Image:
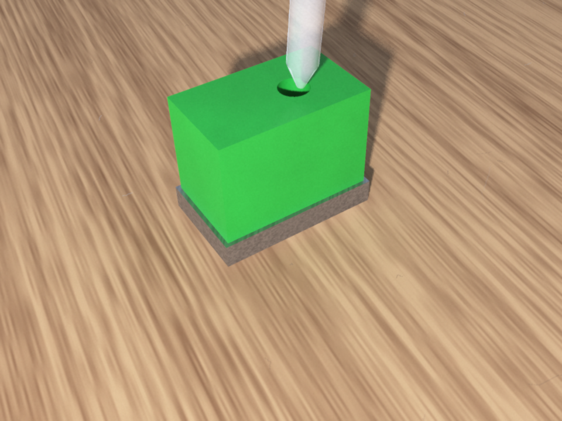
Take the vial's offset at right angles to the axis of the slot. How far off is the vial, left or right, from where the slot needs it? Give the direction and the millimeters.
2.3 mm right
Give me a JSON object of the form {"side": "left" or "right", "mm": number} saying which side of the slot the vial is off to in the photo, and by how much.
{"side": "right", "mm": 2.3}
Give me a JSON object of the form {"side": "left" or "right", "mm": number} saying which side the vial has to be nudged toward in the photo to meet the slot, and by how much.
{"side": "left", "mm": 2.3}
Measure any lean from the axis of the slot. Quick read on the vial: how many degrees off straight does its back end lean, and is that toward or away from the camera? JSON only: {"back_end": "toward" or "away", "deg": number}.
{"back_end": "toward", "deg": 6}
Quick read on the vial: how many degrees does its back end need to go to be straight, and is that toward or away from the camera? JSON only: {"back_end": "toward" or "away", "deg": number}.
{"back_end": "away", "deg": 6}
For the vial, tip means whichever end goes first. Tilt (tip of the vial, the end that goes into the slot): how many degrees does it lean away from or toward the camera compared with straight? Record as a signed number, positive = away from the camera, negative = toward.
6°
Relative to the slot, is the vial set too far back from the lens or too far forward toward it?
Too far forward toward the lens, 4.8 mm.
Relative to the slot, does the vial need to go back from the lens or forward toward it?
Back from the lens, 4.8 mm.
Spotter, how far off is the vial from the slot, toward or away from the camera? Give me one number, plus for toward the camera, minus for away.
+4.8 mm
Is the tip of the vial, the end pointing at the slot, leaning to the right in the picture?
No
